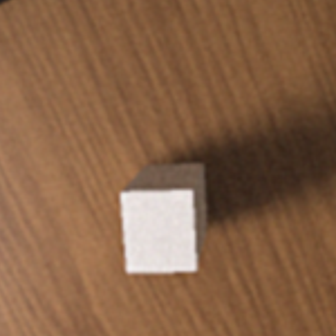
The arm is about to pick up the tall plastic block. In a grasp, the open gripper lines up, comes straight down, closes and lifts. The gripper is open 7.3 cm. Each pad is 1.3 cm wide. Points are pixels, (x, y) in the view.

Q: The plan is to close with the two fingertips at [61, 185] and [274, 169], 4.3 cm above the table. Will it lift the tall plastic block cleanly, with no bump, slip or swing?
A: Yes
